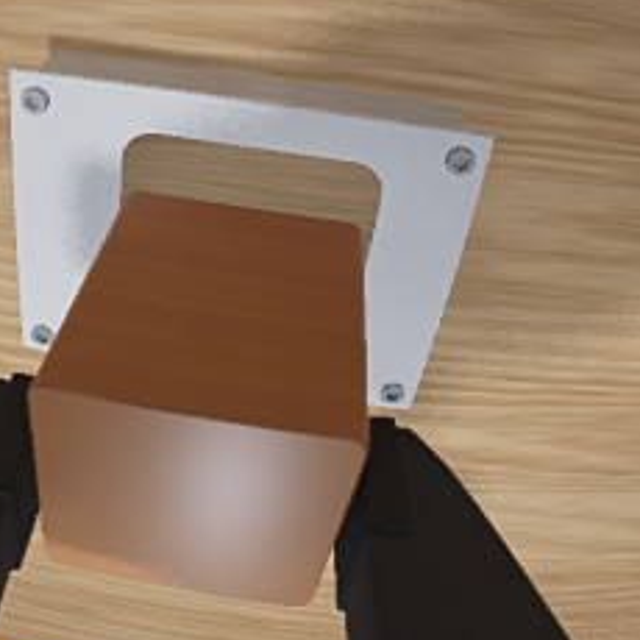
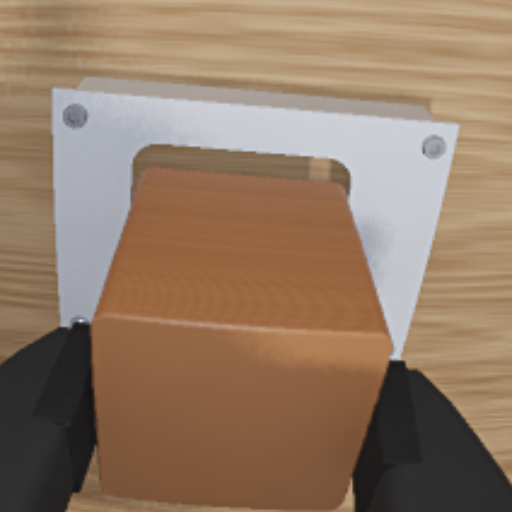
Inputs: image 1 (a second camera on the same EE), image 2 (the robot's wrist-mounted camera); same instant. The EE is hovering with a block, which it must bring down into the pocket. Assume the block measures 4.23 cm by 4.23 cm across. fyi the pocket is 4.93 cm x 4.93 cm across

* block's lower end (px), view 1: (231, 302)
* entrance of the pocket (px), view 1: (240, 259)
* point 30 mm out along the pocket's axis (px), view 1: (218, 359)
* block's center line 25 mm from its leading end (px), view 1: (211, 394)
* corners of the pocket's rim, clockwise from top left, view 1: (122, 128), (388, 166), (340, 368), (116, 332)
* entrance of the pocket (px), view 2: (234, 247)
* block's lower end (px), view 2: (235, 261)
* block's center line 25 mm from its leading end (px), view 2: (234, 333)
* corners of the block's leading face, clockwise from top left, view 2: (141, 165), (347, 182), (316, 341), (137, 327)
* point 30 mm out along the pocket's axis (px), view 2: (232, 326)
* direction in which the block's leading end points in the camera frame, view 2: [0.02, -0.34, 0.94]
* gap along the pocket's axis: 0.0105 m
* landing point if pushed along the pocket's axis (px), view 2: (236, 237)
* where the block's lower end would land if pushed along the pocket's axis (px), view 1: (238, 270)

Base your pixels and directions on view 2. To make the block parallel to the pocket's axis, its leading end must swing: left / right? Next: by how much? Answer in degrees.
0°

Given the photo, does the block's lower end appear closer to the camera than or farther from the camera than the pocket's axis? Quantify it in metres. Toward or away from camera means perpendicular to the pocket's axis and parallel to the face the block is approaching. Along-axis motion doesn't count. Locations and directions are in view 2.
0.0027 m closer

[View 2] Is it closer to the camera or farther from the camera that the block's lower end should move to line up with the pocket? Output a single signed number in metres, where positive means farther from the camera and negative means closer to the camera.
+0.0027
